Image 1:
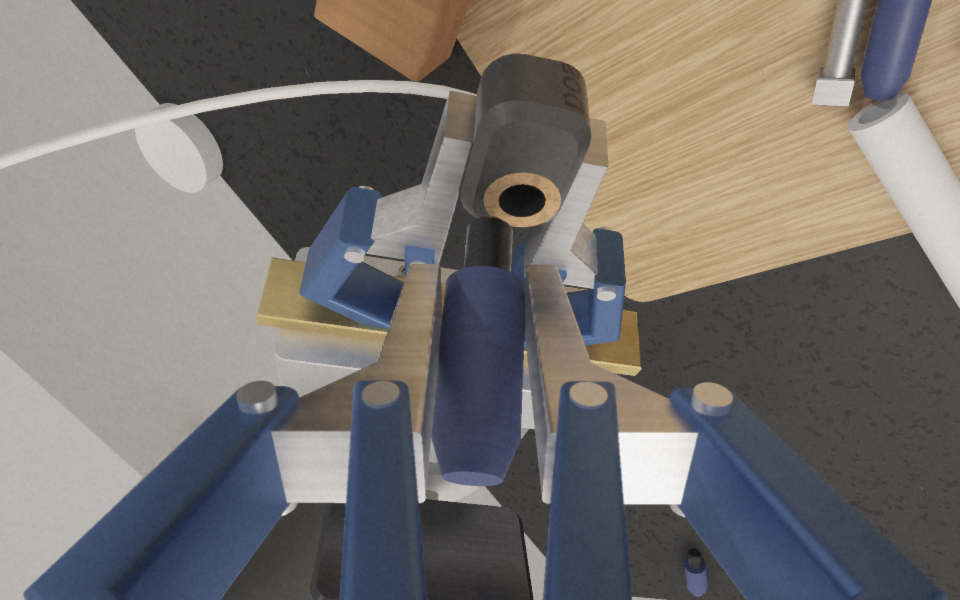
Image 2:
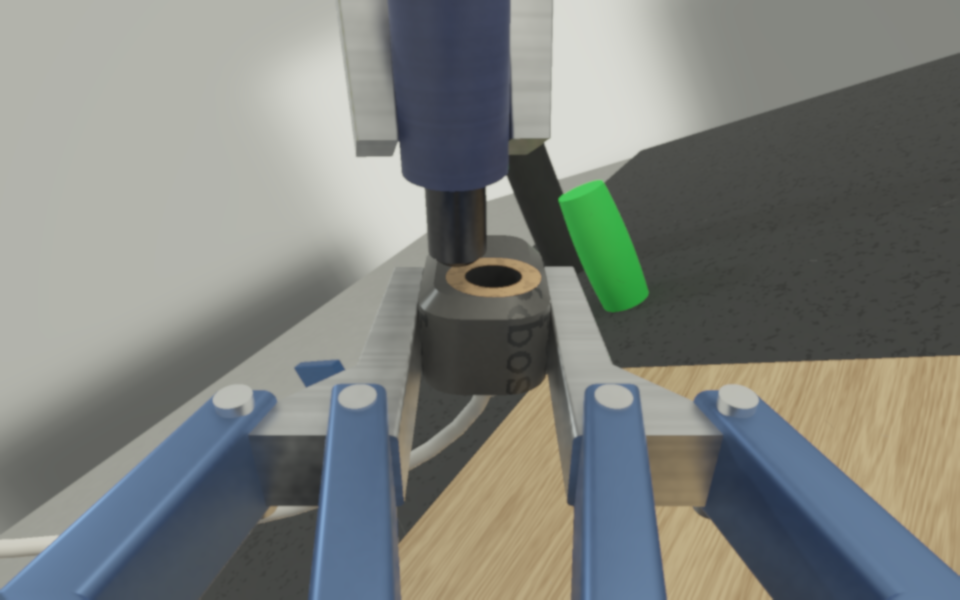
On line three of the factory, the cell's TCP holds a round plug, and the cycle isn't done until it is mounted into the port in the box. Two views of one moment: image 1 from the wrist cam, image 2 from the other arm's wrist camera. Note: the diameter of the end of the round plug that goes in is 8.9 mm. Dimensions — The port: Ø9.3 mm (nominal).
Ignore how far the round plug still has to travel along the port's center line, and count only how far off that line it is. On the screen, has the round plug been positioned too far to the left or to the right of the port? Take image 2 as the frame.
It has been positioned too far to the left.

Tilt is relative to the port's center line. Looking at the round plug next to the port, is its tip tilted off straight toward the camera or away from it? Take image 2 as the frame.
Its tip is tilted off away from the camera.

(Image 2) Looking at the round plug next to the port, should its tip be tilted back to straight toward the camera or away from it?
Its tip should be tilted back toward the camera.

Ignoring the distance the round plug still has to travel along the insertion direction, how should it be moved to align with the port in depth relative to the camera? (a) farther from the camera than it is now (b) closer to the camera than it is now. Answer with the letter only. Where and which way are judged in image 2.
a

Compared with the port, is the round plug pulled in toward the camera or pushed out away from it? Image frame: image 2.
Pulled in
